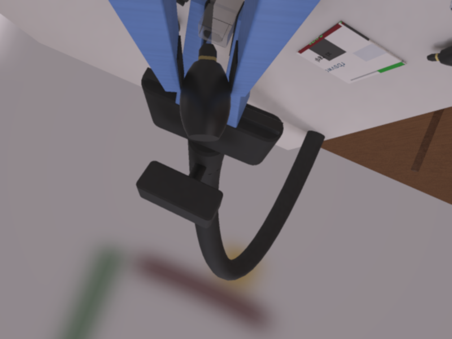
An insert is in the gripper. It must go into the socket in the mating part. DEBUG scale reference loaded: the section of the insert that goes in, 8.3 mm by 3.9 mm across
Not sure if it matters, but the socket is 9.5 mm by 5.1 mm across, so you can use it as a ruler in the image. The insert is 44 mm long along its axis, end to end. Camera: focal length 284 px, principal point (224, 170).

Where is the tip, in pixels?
(208, 45)
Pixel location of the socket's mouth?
(212, 36)
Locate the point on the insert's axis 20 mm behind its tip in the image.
(206, 85)
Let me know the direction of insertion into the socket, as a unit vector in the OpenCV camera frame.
[0.38, -0.90, 0.20]
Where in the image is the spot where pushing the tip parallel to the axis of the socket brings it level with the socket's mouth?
(212, 36)
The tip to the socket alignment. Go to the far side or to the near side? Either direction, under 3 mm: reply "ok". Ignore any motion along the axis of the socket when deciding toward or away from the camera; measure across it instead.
ok
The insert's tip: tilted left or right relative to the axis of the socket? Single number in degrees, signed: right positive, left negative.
-20
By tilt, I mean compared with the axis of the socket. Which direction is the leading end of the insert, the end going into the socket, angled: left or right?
left
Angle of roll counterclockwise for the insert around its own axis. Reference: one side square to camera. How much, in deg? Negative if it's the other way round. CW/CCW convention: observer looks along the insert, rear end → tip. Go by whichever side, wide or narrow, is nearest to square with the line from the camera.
0
